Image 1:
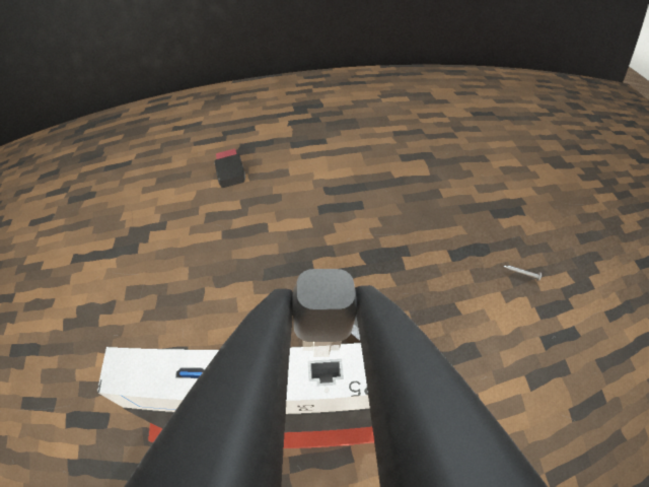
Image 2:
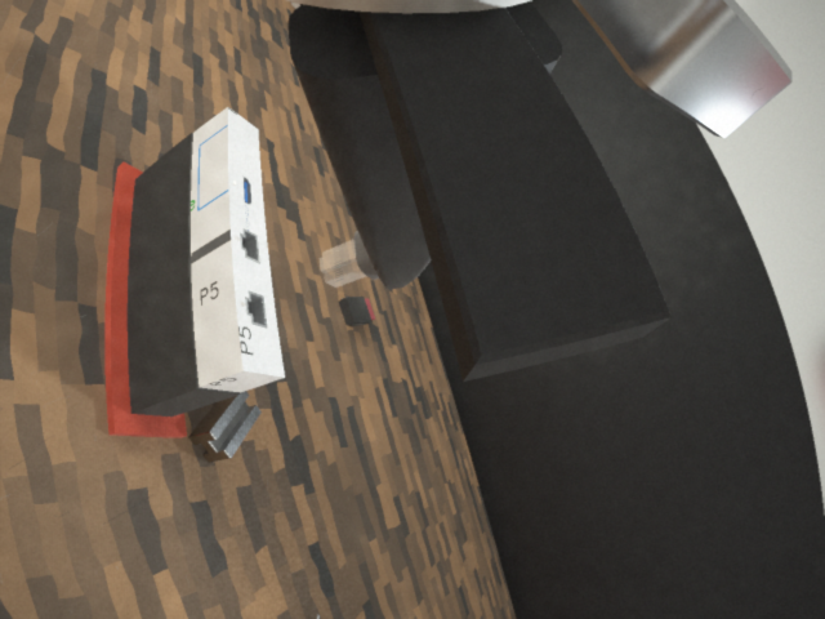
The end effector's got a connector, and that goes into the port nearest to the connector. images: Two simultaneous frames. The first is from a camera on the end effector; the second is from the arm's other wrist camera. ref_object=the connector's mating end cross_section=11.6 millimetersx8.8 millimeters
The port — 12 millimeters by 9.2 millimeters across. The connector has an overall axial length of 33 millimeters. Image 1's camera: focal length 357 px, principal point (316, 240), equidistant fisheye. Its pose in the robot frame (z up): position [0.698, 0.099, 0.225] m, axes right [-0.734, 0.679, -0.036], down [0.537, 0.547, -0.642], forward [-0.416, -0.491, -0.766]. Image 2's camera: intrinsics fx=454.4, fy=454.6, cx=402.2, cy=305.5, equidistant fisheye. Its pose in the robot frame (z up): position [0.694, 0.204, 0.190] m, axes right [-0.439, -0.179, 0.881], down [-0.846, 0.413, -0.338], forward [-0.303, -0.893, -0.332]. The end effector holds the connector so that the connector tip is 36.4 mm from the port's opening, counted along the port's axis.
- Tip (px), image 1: (320, 341)
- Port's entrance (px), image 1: (325, 370)
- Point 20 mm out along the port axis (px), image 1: (324, 352)
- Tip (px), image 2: (328, 270)
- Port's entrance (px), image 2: (257, 309)
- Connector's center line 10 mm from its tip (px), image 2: (352, 260)
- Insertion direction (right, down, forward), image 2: [-0.88, 0.34, 0.33]
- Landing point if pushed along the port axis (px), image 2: (252, 305)
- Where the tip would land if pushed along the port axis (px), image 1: (323, 376)
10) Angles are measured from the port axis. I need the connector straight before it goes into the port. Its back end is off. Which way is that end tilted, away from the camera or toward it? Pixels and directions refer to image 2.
Toward the camera.
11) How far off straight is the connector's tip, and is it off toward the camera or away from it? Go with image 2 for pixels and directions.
3°, away from the camera
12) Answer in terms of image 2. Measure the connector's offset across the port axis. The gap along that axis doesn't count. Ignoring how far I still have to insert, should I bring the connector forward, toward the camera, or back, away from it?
I should bring it back.
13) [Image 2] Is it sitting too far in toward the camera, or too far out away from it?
Too far in toward the camera
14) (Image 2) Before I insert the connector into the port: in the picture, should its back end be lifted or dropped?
Lifted
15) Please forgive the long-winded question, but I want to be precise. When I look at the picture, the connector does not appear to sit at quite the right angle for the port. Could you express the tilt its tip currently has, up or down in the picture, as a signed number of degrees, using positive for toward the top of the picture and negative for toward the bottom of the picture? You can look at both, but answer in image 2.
+3°
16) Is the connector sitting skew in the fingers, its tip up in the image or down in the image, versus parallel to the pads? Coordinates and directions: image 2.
Up
